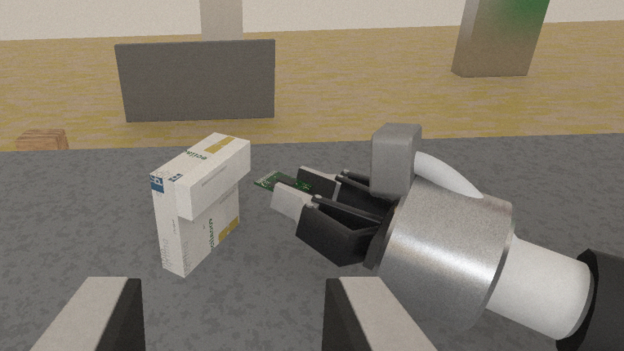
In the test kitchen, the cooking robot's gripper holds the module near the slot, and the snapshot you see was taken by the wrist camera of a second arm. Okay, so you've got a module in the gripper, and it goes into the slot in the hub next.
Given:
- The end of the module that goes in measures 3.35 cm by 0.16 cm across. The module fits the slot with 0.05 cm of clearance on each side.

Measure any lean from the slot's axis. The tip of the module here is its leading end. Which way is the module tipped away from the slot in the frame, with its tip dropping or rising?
rising

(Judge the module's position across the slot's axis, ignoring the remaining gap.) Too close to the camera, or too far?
Too far.

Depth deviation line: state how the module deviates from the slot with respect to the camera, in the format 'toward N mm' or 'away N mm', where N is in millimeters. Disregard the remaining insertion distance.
away 17.2 mm

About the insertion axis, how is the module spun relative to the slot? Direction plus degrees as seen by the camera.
CW 10.3°

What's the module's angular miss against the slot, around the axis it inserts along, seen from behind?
10.3 degrees clockwise

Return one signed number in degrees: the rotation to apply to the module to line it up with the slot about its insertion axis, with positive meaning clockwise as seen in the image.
-10.3

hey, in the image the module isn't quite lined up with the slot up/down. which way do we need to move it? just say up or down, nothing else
down

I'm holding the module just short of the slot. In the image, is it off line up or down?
up

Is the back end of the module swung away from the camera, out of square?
Yes
